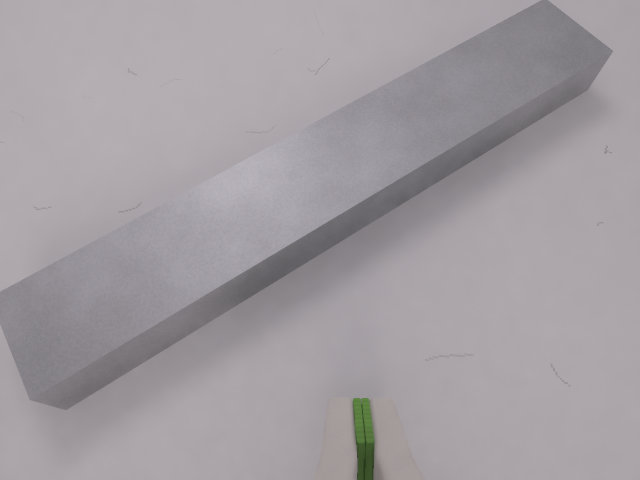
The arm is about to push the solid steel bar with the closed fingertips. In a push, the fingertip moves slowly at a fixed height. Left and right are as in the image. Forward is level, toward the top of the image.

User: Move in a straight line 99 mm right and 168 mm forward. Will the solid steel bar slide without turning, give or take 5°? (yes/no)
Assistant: no
